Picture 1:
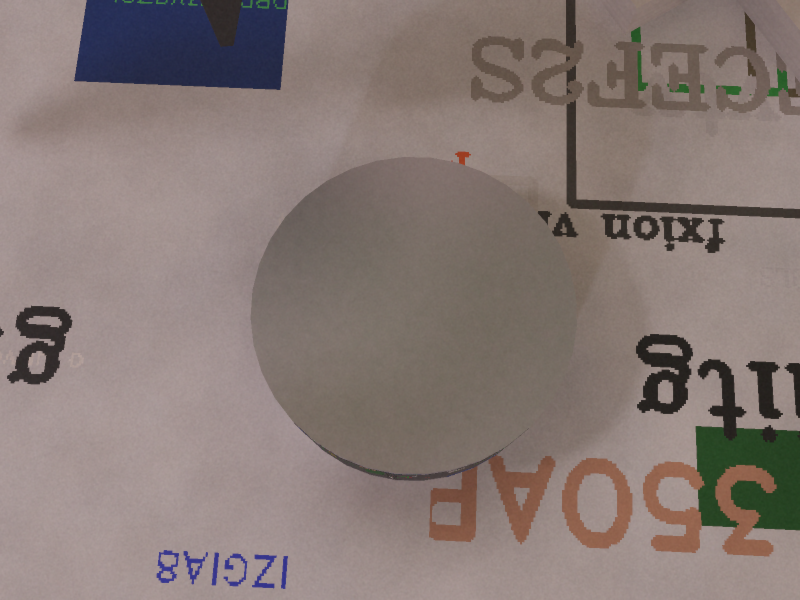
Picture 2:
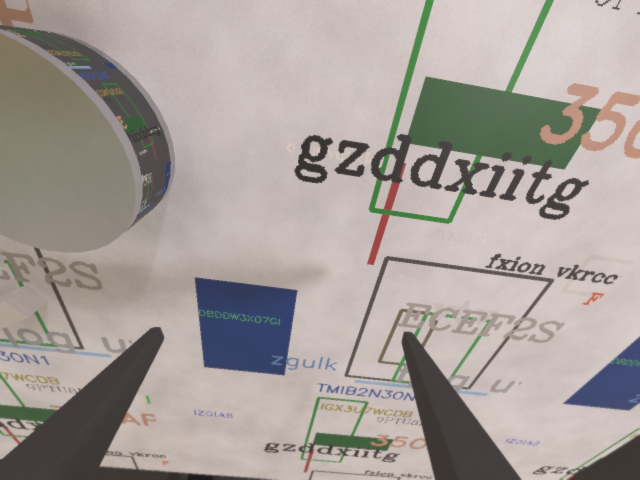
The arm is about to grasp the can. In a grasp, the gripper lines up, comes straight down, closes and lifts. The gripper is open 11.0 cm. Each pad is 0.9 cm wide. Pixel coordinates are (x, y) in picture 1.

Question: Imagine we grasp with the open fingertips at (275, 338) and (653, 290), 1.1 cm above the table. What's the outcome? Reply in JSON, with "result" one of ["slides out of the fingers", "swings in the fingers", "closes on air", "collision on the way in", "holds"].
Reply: {"result": "collision on the way in"}
